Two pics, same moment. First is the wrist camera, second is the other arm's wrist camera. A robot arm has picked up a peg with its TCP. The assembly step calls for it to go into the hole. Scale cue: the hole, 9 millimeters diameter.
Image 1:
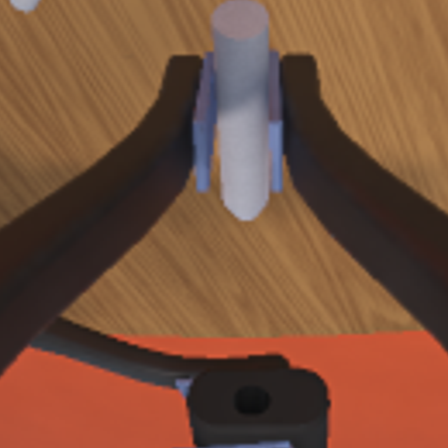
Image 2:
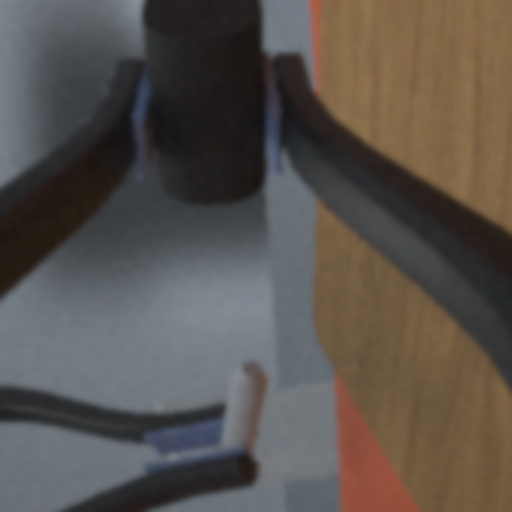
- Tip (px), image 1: (245, 210)
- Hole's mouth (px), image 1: (251, 400)
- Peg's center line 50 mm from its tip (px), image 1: (240, 33)
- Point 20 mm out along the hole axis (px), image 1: (248, 360)
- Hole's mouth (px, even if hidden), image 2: (209, 155)
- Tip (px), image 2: (251, 368)
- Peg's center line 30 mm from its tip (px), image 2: (240, 431)
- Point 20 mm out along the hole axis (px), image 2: (215, 233)
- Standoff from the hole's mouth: 67.7 mm
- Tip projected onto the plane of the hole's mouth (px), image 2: (239, 150)
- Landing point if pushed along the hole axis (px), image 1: (256, 380)

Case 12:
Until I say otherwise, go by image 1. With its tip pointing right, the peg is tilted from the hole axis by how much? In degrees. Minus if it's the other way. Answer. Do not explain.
-1

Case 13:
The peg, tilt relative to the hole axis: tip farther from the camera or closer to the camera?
Farther

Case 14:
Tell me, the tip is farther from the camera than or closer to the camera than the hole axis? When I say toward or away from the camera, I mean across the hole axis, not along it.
Farther

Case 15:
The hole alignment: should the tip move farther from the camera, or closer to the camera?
Closer

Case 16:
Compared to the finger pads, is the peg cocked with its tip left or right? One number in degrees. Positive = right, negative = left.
-1
